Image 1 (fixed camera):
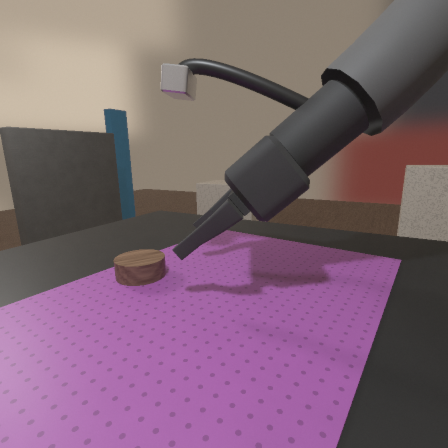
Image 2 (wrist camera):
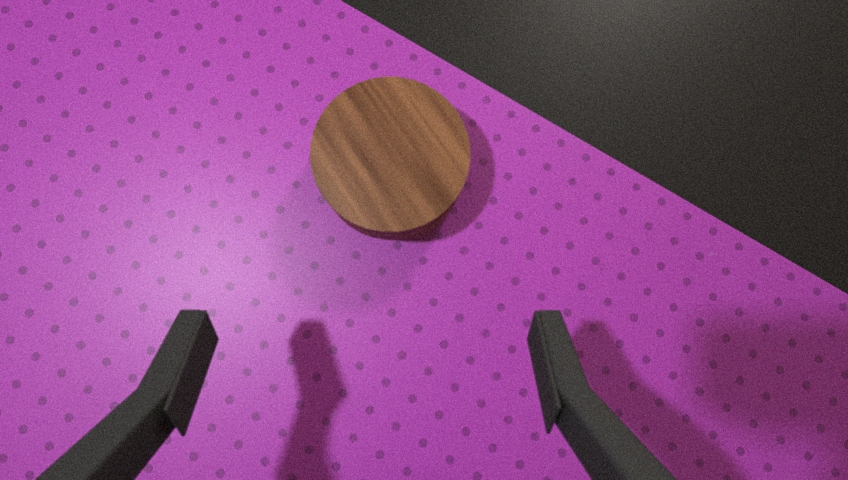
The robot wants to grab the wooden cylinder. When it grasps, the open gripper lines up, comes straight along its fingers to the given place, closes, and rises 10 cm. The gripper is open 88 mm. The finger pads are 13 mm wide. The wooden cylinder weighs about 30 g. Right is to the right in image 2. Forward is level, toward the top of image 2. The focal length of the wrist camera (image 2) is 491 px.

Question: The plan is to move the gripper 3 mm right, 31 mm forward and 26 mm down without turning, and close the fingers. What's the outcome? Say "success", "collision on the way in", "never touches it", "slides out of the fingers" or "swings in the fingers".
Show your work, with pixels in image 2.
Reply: Open fingertips: [256, 226] and [516, 228]
Their height above the table: 18 mm
Way in: clear.
The fingers overlap it by 3 mm from their tips.
They meet a corner or a slope.
That's too steep for friction to hold.
Answer: slides out of the fingers

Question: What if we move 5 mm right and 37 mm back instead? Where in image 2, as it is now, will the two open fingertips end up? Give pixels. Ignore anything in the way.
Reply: [224, 466] and [551, 463]

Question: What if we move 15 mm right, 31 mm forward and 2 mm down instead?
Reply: [274, 215] and [577, 217]

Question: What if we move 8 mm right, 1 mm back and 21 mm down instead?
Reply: [264, 326] and [538, 326]

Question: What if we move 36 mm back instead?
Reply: [205, 461] and [534, 459]

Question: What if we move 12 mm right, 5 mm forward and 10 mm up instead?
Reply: [247, 306] and [585, 306]
